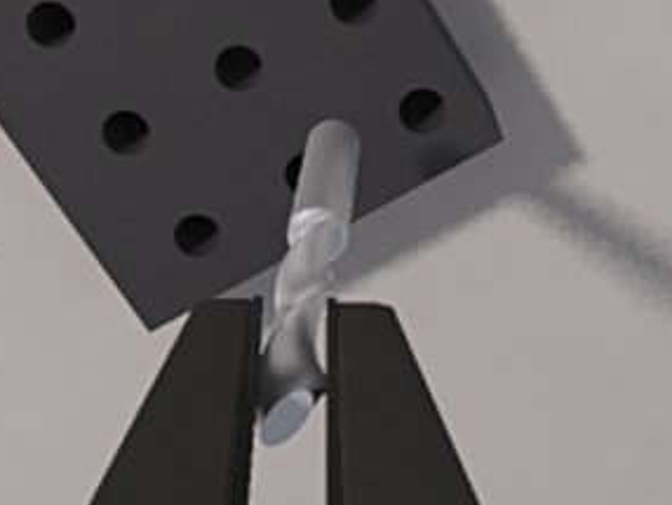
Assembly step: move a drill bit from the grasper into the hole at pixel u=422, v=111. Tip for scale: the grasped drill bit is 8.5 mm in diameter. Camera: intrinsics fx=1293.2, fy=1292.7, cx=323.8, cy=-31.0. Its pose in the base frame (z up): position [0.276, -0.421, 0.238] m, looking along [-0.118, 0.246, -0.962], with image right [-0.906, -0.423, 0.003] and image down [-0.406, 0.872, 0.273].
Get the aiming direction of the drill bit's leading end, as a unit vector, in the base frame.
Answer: [-0.08, -0.02, -1.00]
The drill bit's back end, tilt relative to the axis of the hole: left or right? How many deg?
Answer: left, 4°
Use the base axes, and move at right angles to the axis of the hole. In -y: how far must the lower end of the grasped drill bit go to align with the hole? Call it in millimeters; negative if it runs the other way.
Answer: +4.4
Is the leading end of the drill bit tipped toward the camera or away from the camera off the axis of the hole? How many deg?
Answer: away, 1°
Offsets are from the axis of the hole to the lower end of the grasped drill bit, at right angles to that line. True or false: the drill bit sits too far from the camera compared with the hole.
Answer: False
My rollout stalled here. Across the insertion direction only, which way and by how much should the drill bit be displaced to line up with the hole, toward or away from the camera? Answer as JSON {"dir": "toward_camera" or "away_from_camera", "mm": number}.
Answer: {"dir": "away_from_camera", "mm": 4.6}
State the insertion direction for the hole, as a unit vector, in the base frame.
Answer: [0.00, 0.00, -1.00]
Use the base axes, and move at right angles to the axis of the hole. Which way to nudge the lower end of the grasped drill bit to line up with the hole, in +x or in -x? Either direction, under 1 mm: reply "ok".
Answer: -x
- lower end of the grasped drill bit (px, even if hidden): (334, 142)
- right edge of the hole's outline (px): (446, 108)
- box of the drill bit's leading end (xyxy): [313, 123, 354, 161]
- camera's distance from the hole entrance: 23.5 cm
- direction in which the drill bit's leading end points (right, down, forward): [0.07, -0.26, 0.96]
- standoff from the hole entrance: 20.2 mm
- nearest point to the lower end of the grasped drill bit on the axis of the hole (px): (431, 157)
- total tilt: 5°
